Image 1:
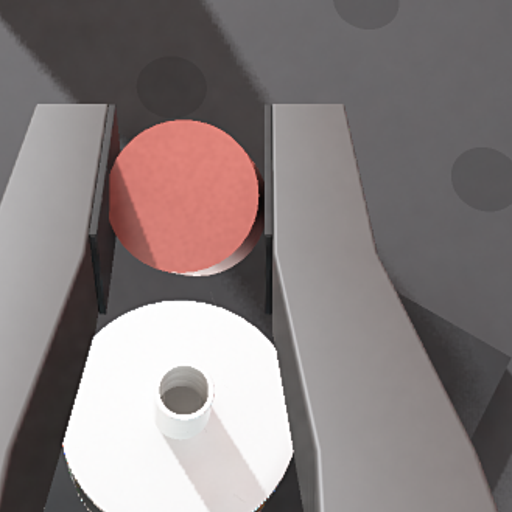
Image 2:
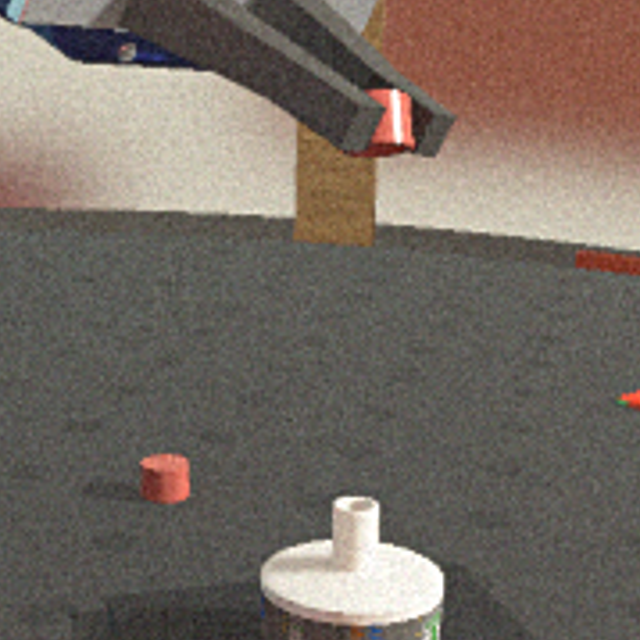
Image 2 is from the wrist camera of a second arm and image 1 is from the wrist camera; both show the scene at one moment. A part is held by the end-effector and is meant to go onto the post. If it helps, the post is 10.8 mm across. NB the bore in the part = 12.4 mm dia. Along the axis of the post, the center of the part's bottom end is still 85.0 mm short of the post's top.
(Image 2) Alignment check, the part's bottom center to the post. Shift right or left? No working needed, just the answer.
left
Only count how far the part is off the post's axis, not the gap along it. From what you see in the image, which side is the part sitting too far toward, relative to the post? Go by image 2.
The right
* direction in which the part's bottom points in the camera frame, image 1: [0.09, 0.12, 0.99]
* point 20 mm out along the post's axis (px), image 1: x=189, y=359
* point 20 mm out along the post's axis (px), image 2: x=359, y=425
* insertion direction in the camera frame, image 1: [-0.10, 0.42, 0.90]
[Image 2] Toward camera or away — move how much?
1 mm toward the camera.
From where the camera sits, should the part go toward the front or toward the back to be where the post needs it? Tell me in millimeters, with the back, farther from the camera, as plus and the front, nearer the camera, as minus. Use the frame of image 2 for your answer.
-1 mm
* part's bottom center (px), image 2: x=376, y=150
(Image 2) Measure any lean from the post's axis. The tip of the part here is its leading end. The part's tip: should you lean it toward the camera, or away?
away
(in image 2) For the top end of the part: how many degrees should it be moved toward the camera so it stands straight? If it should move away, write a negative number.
+19°
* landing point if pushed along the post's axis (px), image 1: x=174, y=390
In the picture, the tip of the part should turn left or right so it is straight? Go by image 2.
left
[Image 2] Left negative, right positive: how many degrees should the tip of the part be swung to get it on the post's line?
-7°
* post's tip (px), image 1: x=184, y=390
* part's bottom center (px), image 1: x=198, y=205
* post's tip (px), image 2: x=356, y=504
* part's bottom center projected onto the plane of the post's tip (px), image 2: x=360, y=502
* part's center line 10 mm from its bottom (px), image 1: x=184, y=197
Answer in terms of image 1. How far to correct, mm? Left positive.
-2 mm
